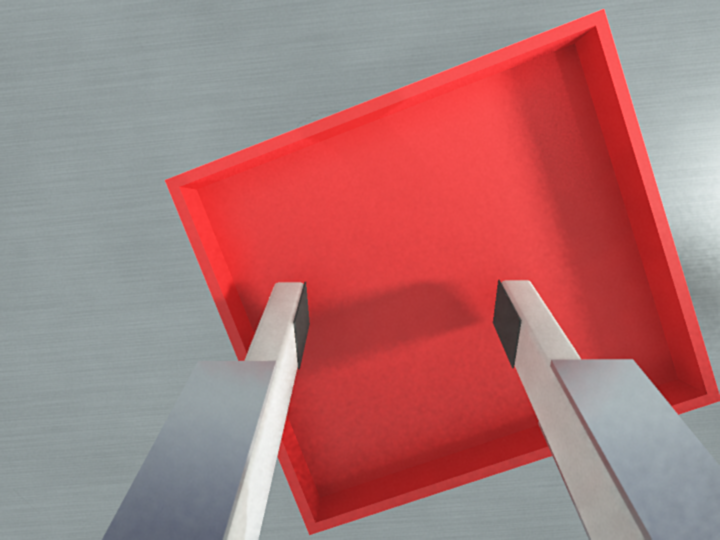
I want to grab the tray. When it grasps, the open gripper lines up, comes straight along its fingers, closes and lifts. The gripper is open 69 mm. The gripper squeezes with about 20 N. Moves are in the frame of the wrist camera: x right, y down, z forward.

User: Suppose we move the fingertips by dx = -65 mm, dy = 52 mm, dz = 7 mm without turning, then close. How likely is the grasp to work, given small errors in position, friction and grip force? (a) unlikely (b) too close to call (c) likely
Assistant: c

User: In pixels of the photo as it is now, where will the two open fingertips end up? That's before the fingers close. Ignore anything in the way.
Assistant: [143, 435] and [320, 435]

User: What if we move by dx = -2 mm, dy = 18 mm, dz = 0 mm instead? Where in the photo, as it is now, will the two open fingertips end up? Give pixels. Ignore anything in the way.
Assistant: [302, 352] and [489, 351]

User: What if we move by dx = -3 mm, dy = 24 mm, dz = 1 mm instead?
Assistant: [300, 366] and [486, 366]

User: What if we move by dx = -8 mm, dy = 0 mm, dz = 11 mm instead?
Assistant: [290, 301] and [466, 299]

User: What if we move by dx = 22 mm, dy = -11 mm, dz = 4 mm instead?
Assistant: [366, 274] and [550, 272]

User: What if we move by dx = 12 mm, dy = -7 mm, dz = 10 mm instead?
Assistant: [341, 282] and [518, 281]
